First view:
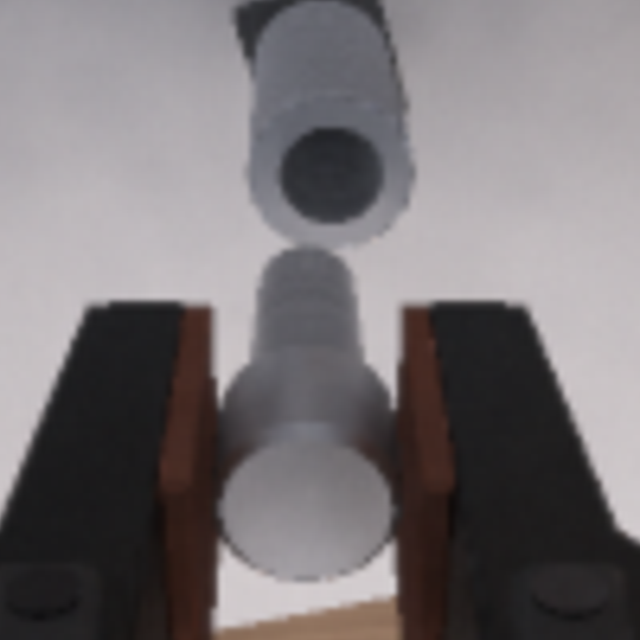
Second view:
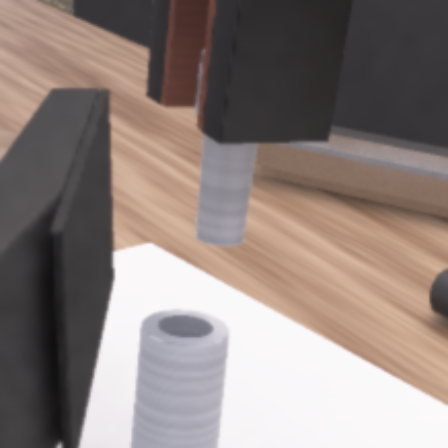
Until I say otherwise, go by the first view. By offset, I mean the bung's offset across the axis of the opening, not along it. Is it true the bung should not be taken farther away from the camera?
Yes
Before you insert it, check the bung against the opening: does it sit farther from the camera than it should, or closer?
Farther
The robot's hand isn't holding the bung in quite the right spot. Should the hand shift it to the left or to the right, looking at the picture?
It should shift it to the right.
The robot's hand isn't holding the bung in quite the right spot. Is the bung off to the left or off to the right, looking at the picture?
It's off to the left.
